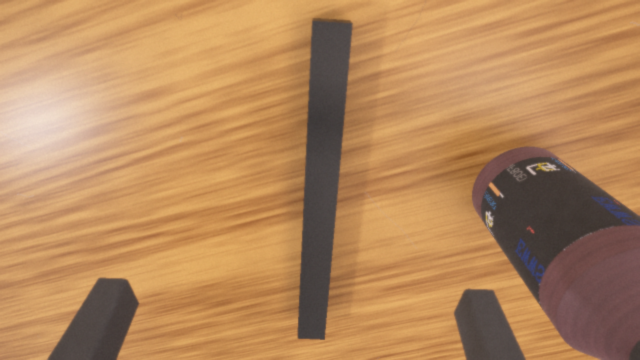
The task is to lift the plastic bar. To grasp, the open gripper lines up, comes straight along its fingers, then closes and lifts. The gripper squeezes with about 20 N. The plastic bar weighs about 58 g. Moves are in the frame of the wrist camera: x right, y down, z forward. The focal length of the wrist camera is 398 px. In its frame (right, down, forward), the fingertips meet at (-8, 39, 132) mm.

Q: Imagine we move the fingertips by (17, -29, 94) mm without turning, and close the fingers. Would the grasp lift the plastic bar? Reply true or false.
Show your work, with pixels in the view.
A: Open fingertips: (240, 195) and (430, 201)
Their height above the table: 8 mm
Way in: clear.
The fingers overlap it by 13 mm from their tips.
Width at the pads: 18 mm
Once gripped, the pads press on it head-on.
Weight: about 58 g
Center of mass: (319, 203)
The pads can hold that.
Answer: true

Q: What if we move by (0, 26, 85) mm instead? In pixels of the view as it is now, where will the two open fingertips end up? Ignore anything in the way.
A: (206, 296) and (404, 302)
